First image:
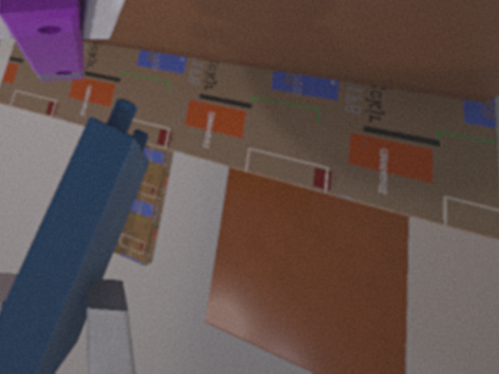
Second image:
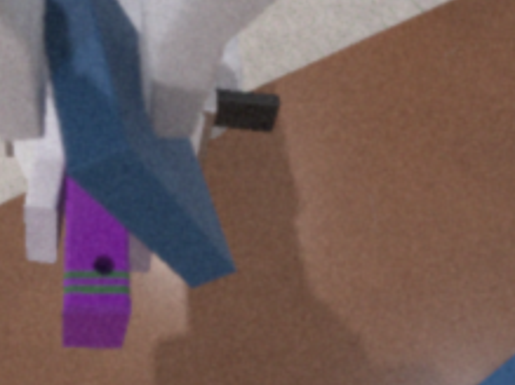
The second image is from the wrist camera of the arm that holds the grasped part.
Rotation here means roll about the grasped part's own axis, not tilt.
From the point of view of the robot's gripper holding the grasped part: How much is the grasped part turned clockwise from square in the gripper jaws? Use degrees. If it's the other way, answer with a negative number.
-11

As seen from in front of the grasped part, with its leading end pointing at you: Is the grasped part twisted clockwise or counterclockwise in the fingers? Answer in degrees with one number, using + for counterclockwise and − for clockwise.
-11

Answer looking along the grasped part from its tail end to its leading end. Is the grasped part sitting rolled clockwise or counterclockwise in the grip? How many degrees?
counterclockwise, 11°

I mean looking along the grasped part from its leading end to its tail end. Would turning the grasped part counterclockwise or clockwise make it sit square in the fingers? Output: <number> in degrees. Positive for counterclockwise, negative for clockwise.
11
